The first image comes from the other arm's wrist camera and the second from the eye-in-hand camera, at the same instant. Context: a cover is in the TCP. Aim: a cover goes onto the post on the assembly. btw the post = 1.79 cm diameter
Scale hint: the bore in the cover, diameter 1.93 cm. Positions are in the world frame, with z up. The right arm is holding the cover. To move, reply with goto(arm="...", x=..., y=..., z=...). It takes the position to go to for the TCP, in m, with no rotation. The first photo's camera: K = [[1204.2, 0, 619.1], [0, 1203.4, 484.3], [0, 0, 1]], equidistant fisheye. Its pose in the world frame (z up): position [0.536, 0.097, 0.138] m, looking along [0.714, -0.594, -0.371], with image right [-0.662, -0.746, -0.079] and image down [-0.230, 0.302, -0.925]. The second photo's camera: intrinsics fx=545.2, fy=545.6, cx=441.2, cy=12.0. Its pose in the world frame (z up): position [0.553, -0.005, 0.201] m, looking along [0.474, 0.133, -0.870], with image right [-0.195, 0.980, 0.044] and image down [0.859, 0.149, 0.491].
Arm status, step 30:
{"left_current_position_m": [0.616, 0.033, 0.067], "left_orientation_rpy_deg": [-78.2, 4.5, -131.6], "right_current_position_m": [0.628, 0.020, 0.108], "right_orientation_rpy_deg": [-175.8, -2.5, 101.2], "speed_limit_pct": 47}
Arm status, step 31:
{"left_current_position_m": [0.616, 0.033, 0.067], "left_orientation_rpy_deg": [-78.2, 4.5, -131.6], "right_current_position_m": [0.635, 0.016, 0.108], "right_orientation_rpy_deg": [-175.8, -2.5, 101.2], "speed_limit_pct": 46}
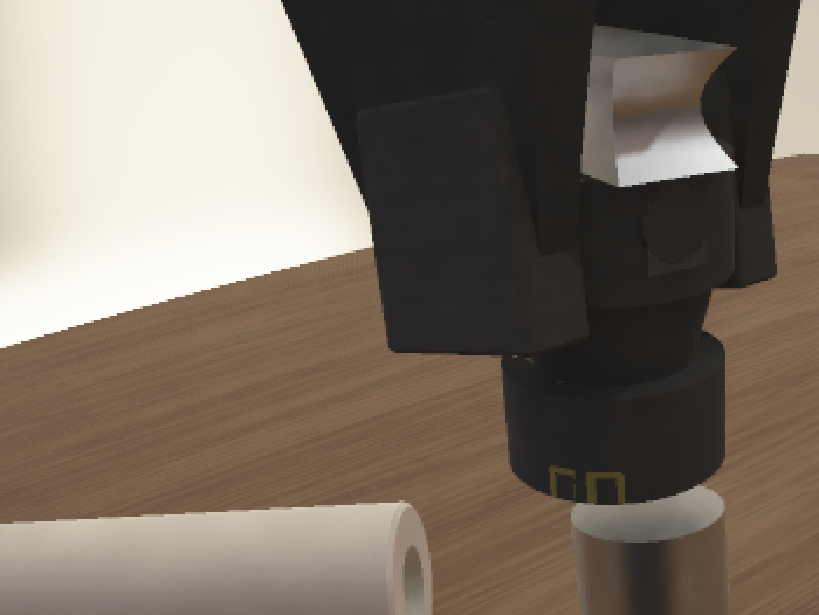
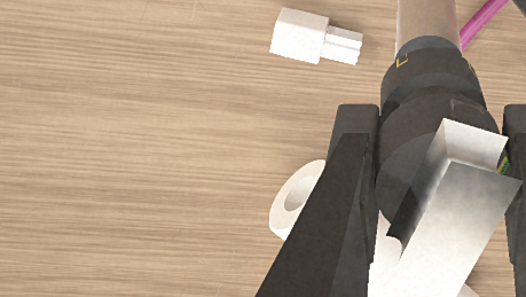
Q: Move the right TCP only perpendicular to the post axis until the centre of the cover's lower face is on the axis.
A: goto(arm="right", x=0.631, y=0.015, z=0.108)
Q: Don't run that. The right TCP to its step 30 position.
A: goto(arm="right", x=0.628, y=0.020, z=0.108)
